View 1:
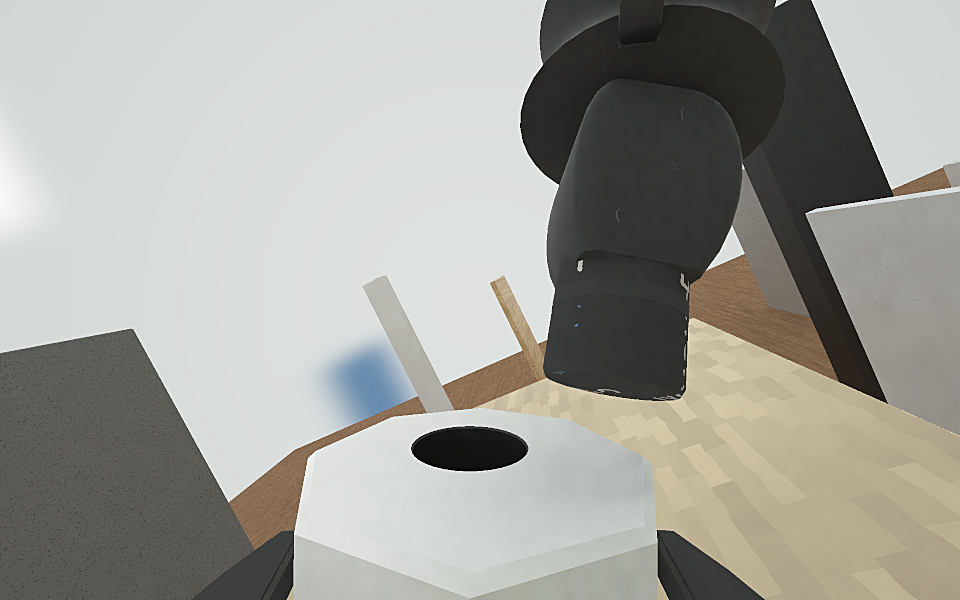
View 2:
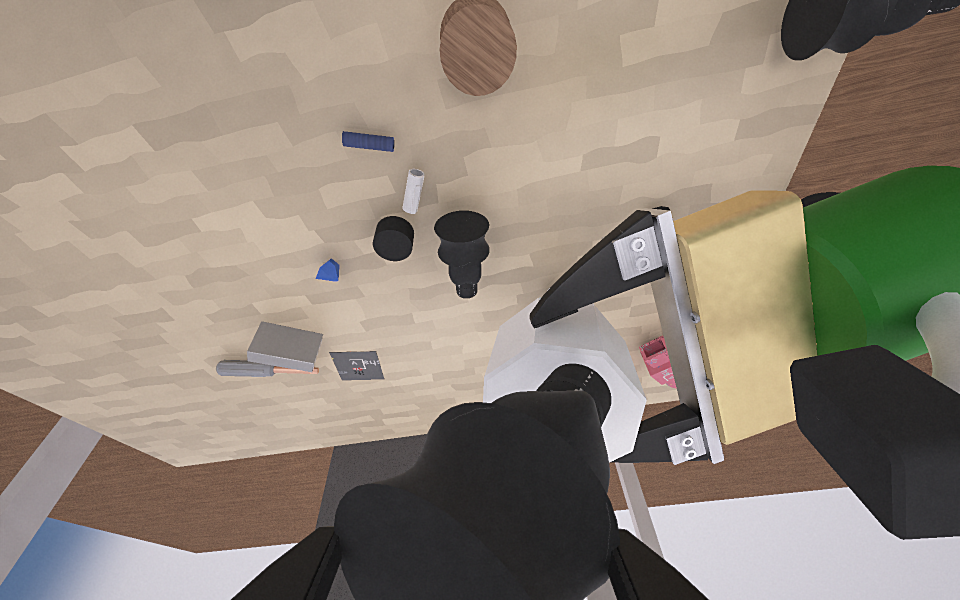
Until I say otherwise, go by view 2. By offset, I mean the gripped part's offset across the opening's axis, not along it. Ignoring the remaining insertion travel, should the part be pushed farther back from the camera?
Yes.
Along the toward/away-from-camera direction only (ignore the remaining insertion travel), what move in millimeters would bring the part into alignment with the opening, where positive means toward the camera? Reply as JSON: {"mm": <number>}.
{"mm": -27.5}
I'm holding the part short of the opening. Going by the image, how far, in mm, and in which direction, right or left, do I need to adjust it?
11.4 mm, left
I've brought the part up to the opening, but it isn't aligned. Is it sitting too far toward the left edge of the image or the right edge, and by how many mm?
The right edge, 11.4 mm
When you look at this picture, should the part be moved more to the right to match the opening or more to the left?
left
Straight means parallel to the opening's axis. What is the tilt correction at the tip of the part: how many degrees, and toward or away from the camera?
7.1° toward the camera
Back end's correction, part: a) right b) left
a
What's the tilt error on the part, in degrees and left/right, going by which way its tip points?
20.1° right
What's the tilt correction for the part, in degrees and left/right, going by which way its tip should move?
20.1° left
